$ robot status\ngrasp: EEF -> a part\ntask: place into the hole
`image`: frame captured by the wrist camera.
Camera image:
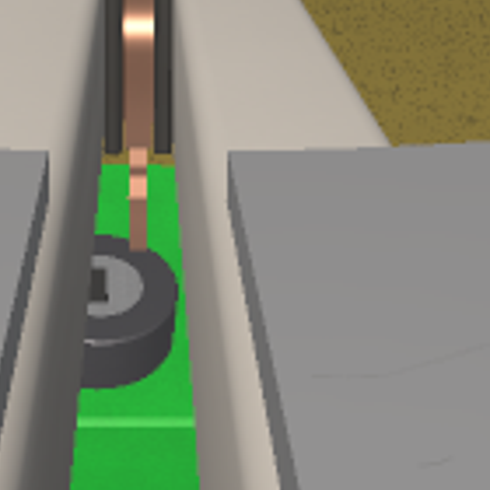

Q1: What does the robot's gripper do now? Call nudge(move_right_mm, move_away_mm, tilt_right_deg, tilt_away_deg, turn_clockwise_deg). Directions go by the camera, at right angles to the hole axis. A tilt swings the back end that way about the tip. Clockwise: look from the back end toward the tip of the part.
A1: nudge(-5.3, 5.6, 3, 5, -2)
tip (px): (137, 244)
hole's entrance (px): (98, 285)
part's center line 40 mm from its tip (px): (138, 21)
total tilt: 5°
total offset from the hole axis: 0.0077 m
